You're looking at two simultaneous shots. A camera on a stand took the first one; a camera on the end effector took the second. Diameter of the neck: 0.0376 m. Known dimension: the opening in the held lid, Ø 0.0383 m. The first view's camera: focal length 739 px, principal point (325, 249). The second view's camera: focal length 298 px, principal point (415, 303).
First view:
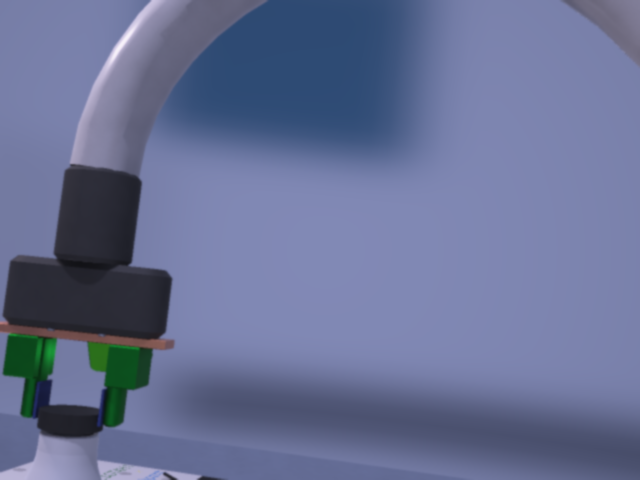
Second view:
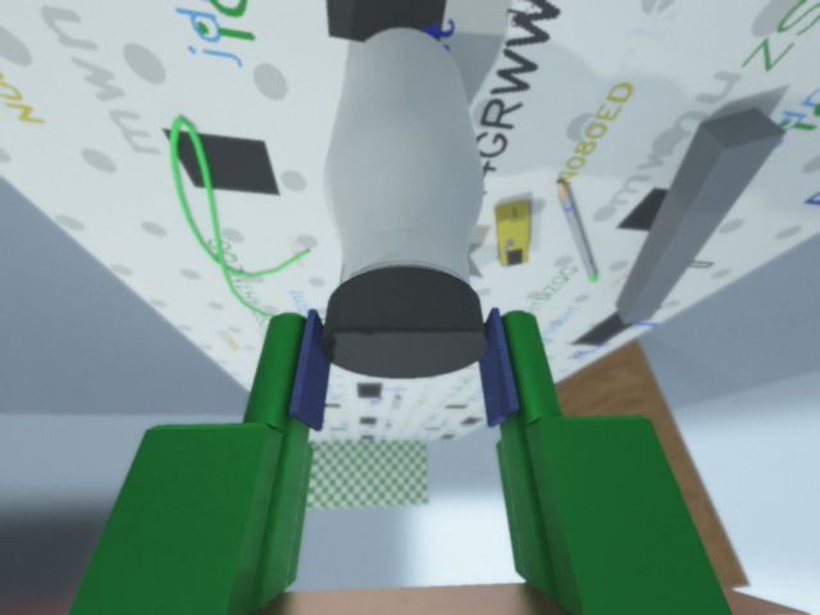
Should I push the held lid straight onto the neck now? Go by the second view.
Yes. It's lined up and straight, so guide it straight on.
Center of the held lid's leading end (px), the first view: (70, 428)
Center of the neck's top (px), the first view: (70, 432)
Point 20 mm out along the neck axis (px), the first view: (74, 401)
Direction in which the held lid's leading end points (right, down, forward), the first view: [-0.10, 0.99, -0.08]
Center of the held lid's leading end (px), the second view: (404, 313)
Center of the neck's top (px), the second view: (405, 305)
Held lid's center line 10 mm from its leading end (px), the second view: (405, 346)
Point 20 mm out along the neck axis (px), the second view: (406, 374)
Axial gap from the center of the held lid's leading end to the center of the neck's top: 2.6 mm
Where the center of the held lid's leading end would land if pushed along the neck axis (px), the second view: (404, 305)
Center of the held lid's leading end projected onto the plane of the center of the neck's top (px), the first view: (69, 432)
